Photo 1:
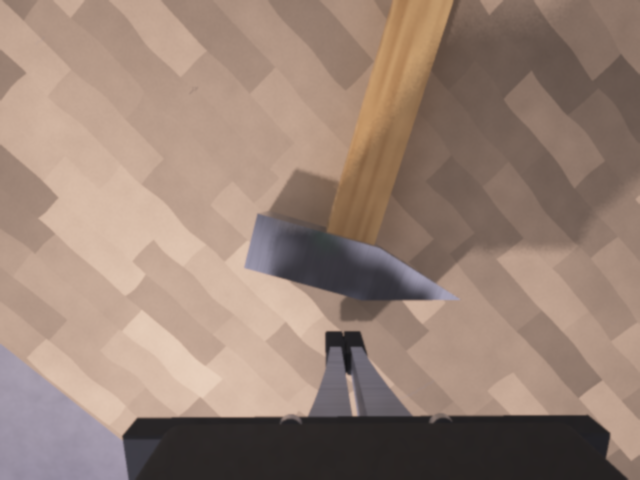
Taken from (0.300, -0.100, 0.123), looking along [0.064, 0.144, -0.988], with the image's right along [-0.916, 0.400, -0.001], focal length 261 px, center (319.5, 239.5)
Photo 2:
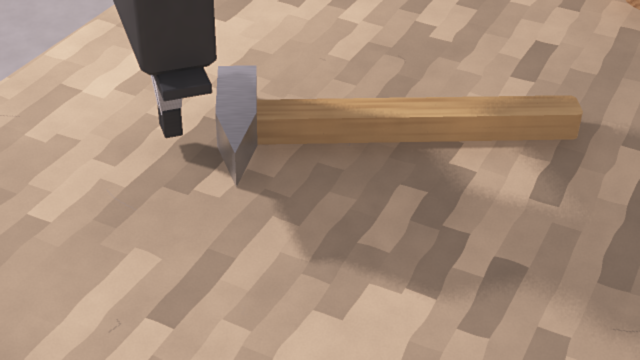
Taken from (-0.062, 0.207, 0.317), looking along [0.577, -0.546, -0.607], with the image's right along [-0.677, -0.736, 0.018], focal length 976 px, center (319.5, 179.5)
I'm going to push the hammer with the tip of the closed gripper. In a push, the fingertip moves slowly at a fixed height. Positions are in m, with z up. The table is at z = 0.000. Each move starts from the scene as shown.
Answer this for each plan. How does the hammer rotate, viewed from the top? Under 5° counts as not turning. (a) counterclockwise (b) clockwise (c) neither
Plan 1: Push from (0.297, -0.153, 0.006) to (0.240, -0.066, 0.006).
b
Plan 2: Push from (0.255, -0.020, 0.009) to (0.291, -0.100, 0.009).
a
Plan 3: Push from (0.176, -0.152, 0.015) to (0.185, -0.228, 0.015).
a
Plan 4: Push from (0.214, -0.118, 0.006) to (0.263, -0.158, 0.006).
a
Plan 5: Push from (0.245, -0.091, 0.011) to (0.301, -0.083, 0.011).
a
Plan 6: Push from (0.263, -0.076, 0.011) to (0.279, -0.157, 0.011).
a
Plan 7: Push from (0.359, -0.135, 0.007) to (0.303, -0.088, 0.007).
c
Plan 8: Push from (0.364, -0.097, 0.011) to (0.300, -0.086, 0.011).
c
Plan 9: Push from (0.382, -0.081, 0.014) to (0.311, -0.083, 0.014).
b
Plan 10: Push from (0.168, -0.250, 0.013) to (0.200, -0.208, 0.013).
c
